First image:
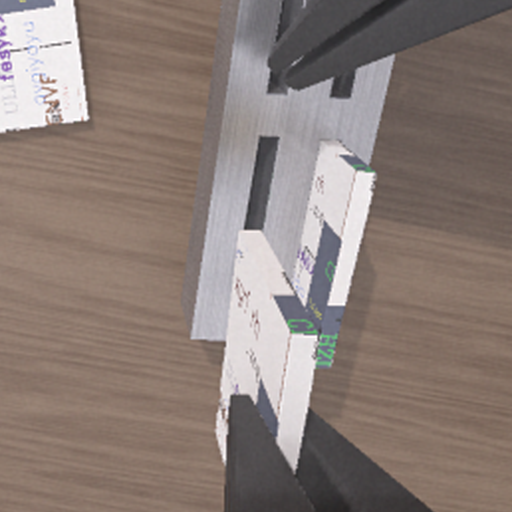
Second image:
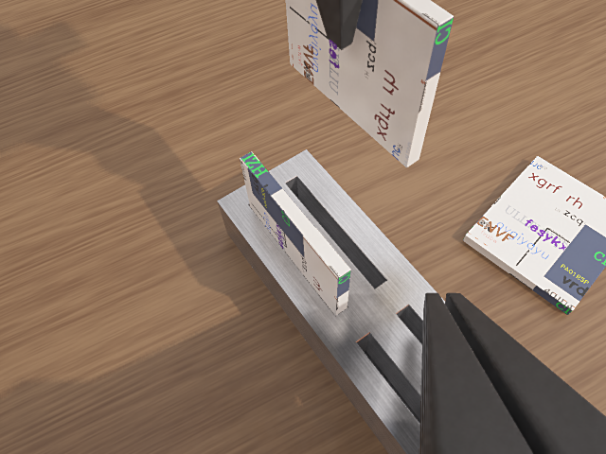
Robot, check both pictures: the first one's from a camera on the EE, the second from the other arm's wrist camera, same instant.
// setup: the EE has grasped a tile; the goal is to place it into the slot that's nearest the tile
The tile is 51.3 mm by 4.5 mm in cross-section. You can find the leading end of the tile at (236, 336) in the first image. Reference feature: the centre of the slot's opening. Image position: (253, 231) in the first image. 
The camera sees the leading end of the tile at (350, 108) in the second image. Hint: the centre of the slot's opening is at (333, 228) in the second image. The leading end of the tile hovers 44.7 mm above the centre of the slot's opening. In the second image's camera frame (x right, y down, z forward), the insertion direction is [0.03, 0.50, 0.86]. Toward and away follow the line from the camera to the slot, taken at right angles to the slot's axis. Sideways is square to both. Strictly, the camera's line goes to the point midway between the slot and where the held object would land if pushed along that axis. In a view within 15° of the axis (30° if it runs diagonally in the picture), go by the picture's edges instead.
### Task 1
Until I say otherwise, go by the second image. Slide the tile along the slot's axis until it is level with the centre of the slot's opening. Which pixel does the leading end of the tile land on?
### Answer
(344, 195)
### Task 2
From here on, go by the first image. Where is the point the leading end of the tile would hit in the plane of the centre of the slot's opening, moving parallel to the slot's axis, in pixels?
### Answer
(206, 258)
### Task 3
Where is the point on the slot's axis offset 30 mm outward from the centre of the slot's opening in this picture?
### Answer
(279, 277)
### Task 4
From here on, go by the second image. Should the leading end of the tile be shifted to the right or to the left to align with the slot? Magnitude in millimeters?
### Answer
3.5 mm left
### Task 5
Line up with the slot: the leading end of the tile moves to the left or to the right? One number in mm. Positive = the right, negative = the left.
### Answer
-3.5
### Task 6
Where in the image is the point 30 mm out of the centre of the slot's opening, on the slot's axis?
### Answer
(334, 178)
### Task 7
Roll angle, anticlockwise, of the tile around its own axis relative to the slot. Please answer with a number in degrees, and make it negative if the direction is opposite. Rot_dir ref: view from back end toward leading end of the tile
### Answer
3
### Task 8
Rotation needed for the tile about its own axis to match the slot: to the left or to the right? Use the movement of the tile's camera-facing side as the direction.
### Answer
left
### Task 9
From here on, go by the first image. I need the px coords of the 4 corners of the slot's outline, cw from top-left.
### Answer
(259, 136), (279, 137), (247, 317), (229, 316)
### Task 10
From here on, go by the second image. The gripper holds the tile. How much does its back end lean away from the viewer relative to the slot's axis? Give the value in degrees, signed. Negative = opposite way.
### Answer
1
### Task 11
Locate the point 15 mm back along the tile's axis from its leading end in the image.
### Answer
(352, 68)
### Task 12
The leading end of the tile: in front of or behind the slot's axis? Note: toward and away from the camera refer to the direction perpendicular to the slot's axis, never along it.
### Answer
behind
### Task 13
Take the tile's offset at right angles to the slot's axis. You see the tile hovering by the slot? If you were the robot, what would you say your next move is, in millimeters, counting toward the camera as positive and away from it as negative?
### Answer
+14.1 mm
